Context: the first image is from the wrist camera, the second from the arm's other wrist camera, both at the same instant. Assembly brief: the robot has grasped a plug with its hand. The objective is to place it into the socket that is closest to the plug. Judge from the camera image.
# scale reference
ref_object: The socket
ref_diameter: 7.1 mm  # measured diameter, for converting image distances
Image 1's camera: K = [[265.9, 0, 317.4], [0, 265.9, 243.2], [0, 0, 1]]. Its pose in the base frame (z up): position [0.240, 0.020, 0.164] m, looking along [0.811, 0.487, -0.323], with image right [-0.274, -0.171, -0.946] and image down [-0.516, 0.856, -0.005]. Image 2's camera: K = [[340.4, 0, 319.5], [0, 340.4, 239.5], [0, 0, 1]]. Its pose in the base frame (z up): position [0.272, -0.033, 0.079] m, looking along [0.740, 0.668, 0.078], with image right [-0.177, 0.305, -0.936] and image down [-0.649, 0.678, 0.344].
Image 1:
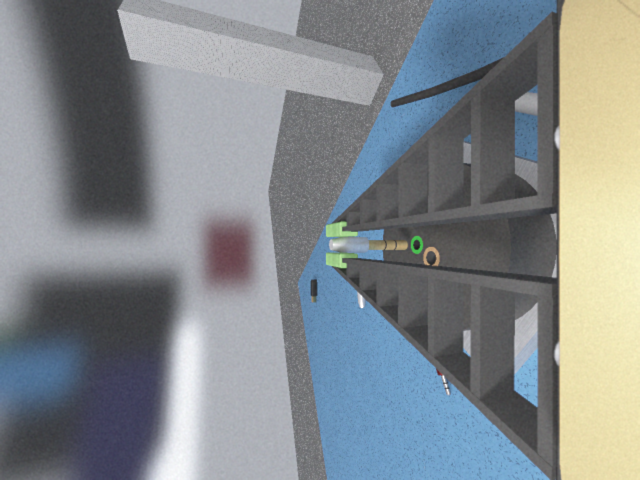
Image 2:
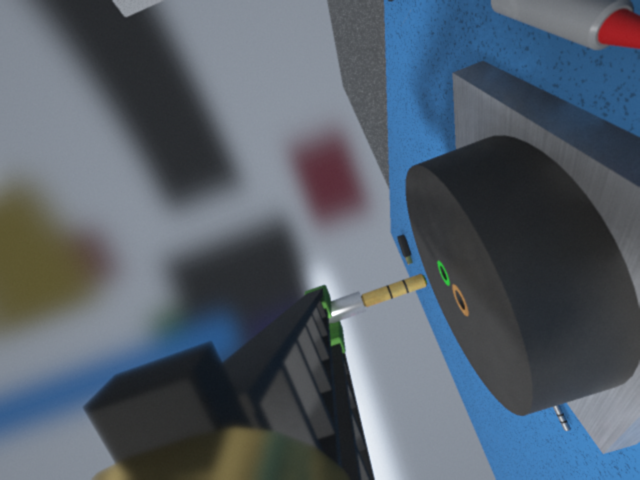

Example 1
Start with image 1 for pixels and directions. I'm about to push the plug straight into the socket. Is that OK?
Yes. It's lined up and straight, so guide it straight in.
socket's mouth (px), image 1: [416, 244]
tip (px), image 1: [405, 244]
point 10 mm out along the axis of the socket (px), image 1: [404, 244]
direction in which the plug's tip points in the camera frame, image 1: [0.95, 0.00, 0.32]
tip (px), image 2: [425, 279]
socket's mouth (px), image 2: [443, 273]
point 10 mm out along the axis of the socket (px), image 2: [422, 280]
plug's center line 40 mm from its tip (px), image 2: [342, 308]
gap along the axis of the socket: 8.5 mm
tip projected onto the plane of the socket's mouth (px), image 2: [443, 273]
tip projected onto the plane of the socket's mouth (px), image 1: [416, 245]
